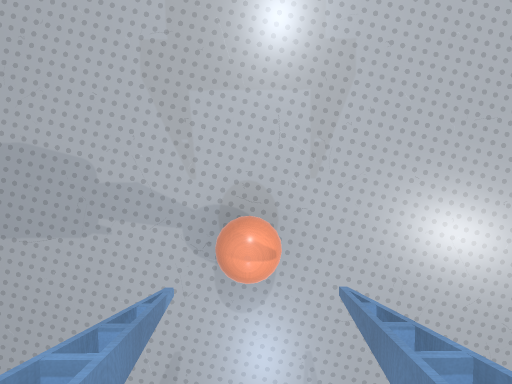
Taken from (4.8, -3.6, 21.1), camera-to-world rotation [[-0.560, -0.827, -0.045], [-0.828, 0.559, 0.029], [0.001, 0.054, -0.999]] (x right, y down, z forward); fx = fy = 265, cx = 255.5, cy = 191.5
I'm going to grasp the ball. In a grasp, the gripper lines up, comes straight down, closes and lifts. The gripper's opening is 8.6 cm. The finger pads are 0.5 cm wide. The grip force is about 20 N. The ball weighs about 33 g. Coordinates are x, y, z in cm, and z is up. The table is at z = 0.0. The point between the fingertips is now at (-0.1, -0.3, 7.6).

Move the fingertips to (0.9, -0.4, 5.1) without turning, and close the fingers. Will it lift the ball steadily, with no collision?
No.

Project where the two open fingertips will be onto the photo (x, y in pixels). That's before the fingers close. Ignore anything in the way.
(178, 260) and (317, 259)

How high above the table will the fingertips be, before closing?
5.1 cm
